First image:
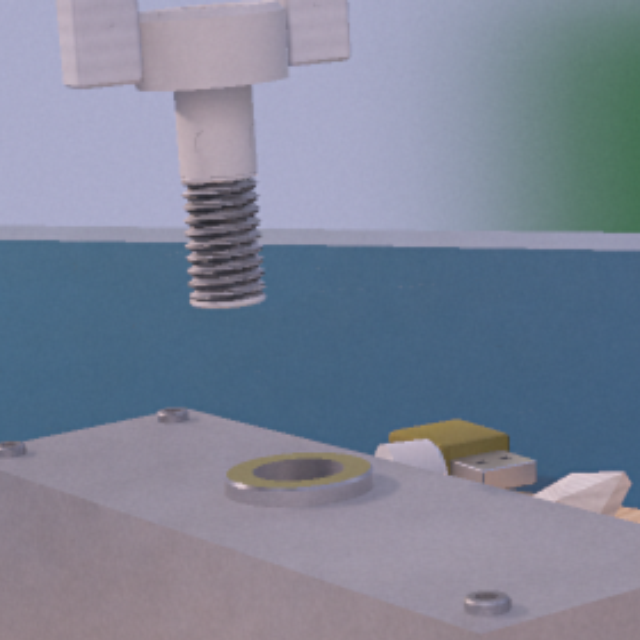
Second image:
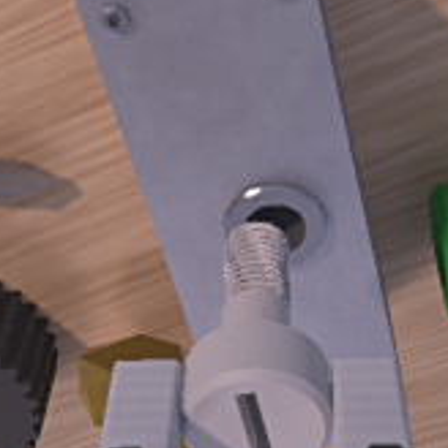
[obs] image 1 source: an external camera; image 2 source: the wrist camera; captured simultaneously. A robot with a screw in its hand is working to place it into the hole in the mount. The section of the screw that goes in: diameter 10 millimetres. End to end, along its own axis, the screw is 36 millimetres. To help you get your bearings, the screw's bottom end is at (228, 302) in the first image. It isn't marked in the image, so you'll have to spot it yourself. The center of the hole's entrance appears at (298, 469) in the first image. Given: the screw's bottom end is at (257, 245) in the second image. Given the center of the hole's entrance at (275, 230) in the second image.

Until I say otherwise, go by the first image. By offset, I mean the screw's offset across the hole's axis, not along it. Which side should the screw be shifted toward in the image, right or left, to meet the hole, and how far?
Right, 7 mm
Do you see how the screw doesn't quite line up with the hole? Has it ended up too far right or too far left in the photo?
It's ended up too far left.
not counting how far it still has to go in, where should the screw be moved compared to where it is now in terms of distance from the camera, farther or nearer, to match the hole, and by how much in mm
nearer, 10 mm
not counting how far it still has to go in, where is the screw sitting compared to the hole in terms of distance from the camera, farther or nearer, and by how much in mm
farther, 10 mm
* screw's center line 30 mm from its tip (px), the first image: (210, 60)
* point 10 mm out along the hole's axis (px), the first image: (293, 390)
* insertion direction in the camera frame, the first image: [0.08, 0.96, 0.27]
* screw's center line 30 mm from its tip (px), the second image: (256, 391)
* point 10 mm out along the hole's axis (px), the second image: (276, 265)
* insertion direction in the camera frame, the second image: [-0.01, -0.48, 0.88]
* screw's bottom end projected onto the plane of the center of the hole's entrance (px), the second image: (256, 174)
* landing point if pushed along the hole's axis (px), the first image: (238, 454)
